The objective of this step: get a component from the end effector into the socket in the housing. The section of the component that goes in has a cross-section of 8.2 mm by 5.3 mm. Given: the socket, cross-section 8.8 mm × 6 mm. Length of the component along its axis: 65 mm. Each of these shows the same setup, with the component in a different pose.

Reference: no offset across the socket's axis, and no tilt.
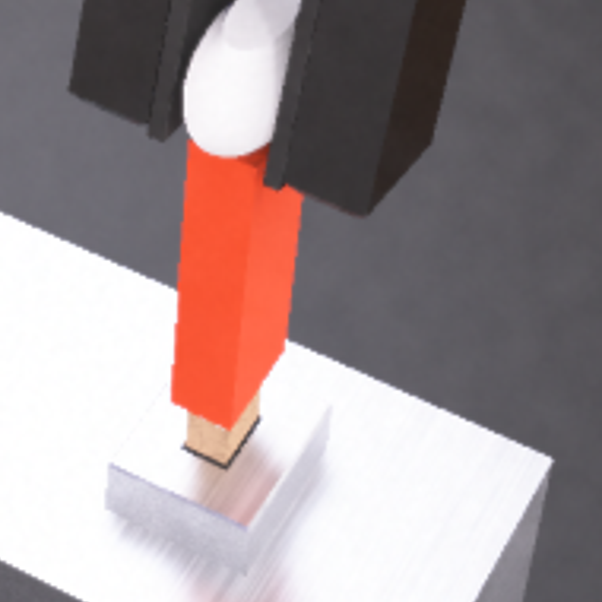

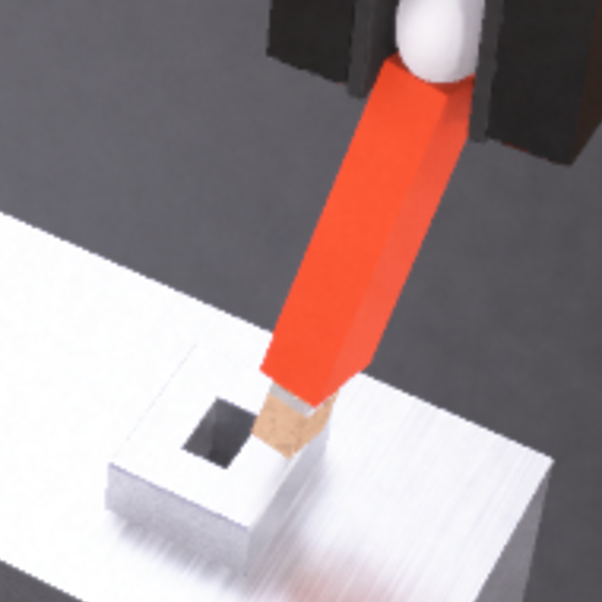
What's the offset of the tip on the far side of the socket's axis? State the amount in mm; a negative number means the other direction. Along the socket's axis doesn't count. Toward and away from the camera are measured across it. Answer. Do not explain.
-3.4

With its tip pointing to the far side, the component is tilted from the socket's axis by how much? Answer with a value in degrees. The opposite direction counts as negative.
-15

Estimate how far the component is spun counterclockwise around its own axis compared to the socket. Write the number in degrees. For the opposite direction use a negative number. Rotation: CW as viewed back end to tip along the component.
-6

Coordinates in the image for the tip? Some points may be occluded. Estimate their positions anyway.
(286, 433)

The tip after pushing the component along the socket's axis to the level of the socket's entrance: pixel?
(282, 462)

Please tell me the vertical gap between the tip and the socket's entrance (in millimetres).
5.2 mm

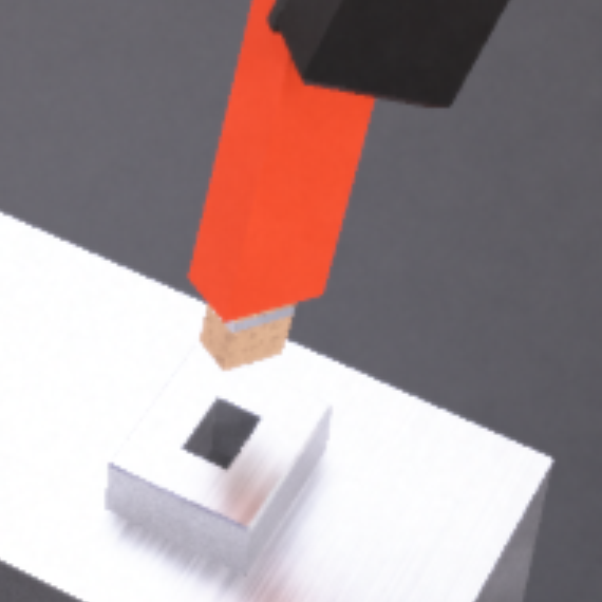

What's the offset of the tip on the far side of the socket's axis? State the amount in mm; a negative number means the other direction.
3.1

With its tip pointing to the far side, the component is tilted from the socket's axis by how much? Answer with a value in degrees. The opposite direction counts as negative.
-7

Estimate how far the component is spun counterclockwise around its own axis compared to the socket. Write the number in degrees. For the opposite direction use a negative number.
-31

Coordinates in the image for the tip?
(239, 349)

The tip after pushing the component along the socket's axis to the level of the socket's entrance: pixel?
(233, 412)

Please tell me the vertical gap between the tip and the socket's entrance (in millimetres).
11.0 mm

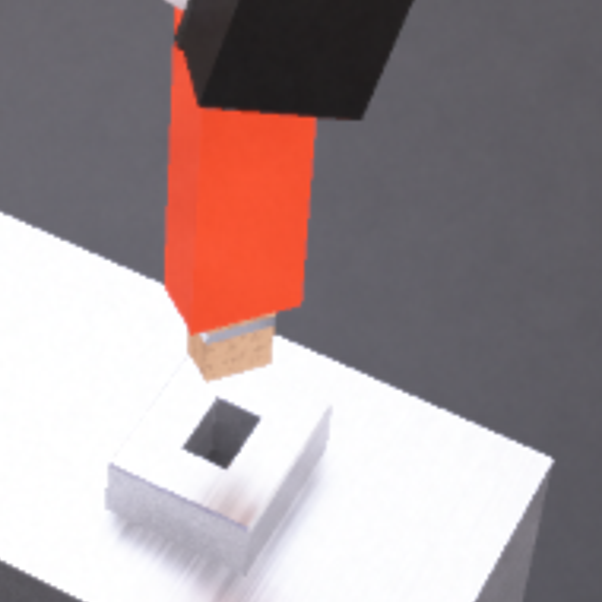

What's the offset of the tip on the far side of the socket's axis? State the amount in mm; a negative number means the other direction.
0.0

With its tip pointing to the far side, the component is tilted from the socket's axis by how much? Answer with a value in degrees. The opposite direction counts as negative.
-5

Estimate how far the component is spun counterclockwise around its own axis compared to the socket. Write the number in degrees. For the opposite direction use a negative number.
-39

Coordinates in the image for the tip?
(228, 359)

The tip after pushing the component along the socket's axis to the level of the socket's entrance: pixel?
(221, 432)

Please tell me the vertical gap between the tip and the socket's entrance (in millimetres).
12.7 mm

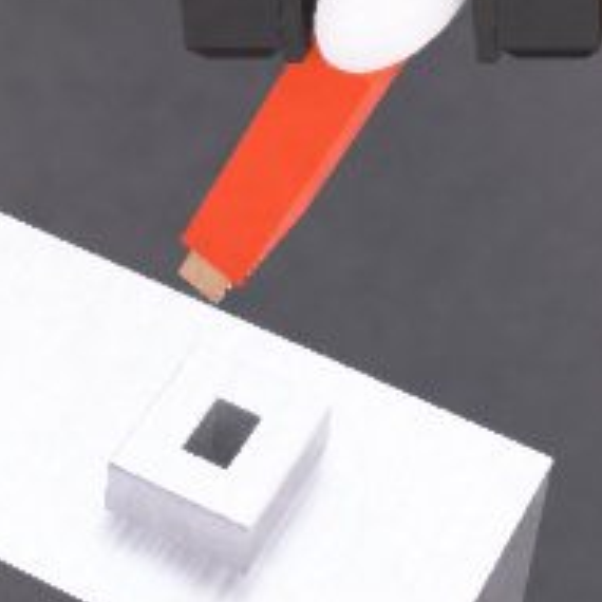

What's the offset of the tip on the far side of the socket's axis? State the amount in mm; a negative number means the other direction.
0.1

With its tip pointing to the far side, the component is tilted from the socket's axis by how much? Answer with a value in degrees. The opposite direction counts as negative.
13

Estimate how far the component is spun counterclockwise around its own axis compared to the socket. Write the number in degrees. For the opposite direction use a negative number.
-5

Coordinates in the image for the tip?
(217, 265)

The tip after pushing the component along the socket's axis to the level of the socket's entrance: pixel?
(202, 430)

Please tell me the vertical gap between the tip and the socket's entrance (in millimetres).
27.6 mm

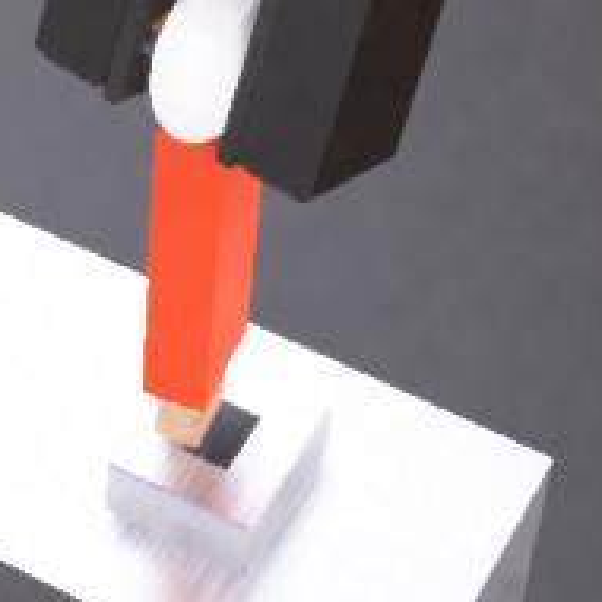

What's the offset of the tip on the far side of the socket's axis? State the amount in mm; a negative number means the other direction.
1.9

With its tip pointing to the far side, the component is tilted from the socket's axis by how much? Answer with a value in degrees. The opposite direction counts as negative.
0

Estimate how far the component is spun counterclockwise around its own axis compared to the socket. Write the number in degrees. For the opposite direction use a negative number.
7

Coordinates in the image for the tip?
(189, 415)

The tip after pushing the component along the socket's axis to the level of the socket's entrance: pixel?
(189, 416)

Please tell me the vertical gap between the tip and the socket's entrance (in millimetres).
0.2 mm

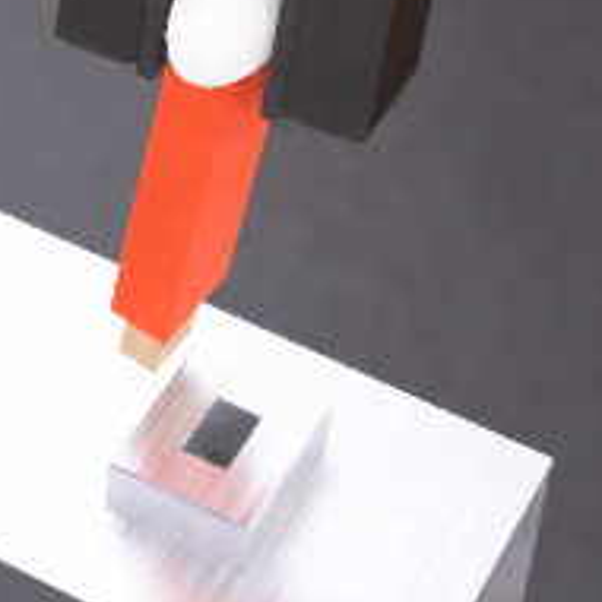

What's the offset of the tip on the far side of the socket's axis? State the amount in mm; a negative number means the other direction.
9.9

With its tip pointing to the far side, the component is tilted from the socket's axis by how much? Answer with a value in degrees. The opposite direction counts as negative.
3

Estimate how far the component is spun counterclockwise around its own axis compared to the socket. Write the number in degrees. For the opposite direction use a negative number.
-4

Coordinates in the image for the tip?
(154, 343)

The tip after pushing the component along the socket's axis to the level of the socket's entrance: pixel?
(153, 360)

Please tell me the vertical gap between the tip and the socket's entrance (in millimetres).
3.1 mm
